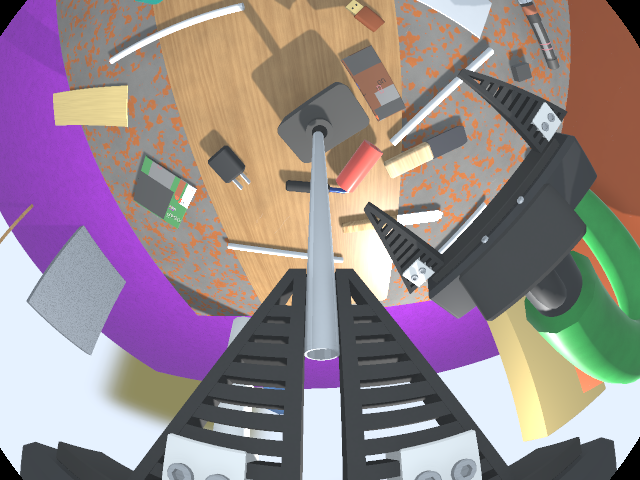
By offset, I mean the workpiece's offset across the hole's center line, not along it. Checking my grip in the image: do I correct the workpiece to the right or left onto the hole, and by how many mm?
Right, 1.4 mm

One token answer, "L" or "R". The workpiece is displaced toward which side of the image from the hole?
L
